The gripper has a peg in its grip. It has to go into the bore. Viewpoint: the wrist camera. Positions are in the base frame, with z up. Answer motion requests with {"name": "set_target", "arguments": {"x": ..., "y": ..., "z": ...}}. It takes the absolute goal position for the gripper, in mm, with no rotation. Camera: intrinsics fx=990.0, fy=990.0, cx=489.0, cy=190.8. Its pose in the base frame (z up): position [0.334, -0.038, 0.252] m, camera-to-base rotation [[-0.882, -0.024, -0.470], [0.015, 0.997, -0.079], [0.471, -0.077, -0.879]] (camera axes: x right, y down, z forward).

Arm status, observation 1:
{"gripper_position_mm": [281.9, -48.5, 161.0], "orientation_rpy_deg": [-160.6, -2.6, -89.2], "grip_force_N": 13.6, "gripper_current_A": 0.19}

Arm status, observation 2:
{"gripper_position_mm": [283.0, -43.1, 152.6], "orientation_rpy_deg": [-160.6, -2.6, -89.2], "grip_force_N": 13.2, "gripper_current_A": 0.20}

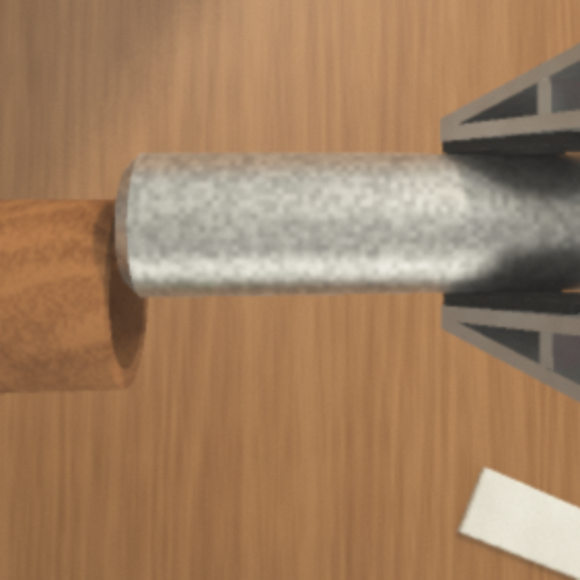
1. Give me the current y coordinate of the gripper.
-43.1 mm
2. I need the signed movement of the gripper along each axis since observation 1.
[1.1, 5.4, -8.4]
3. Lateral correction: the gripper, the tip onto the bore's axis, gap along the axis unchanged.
{"name": "set_target", "arguments": {"x": 280.5, "y": -35.8, "z": 146.1}}
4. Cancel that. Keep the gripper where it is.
{"name": "set_target", "arguments": {"x": 283.0, "y": -43.1, "z": 152.6}}
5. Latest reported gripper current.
0.20 A
